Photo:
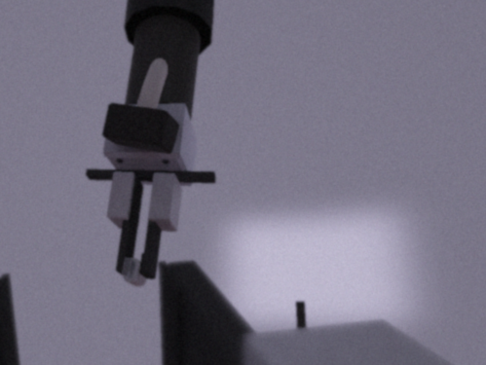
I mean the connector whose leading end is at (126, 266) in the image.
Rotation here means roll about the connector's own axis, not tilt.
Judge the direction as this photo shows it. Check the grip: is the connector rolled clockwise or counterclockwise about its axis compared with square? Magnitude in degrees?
clockwise, 5 degrees
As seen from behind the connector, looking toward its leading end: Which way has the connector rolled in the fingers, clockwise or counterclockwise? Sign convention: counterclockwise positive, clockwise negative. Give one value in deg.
+5
